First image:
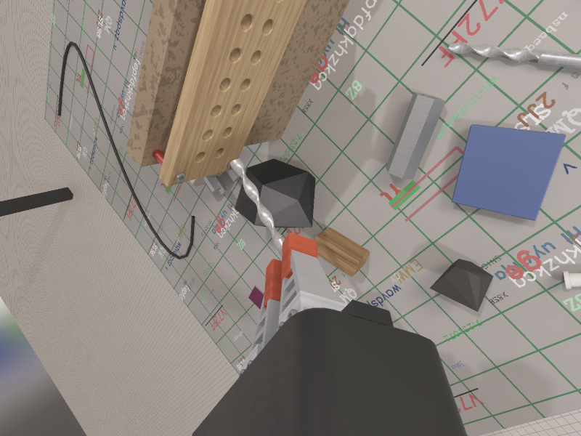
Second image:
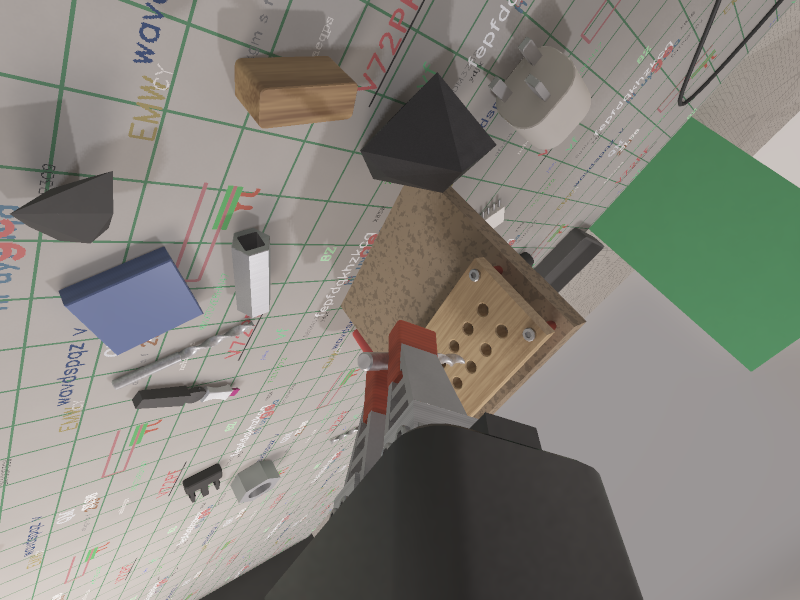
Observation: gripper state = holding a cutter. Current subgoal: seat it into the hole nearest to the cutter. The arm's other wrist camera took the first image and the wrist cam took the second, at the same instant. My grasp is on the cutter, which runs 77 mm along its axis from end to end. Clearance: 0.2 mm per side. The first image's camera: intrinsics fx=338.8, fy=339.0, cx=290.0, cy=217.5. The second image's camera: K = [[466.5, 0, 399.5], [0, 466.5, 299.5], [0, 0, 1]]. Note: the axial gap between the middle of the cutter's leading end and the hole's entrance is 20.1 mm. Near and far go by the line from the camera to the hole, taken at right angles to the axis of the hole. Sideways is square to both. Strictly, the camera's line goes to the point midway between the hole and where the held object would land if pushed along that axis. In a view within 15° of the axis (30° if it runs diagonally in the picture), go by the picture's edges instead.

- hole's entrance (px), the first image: (208, 135)
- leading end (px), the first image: (234, 160)
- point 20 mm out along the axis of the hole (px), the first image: (234, 160)
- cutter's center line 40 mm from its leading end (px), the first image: (275, 234)
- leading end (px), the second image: (459, 359)
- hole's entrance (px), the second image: (485, 349)
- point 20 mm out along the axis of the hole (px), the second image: (459, 359)
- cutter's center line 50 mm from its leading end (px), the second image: (406, 360)
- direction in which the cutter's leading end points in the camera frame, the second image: [0.48, 0.11, 0.87]
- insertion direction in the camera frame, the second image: [0.70, -0.15, 0.70]
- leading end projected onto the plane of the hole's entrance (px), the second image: (485, 349)
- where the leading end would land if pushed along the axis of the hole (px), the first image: (208, 135)
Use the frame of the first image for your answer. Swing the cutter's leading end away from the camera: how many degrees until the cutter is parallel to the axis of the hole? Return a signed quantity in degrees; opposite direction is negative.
+13
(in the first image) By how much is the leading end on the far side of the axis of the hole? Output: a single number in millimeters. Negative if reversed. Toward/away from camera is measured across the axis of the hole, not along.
0
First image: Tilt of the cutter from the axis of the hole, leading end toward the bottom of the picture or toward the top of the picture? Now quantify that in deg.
up, 18 degrees
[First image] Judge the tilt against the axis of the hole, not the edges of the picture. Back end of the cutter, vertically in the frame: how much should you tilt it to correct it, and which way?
18°, up
